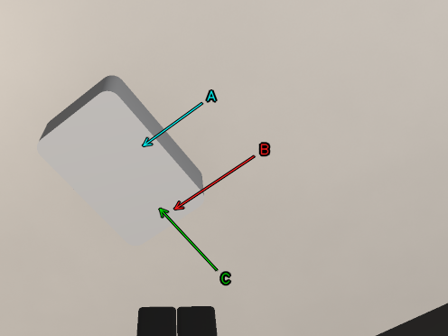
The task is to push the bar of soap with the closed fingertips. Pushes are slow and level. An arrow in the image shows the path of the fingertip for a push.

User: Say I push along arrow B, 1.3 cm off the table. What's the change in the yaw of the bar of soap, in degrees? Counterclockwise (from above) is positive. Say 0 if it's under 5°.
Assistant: -27
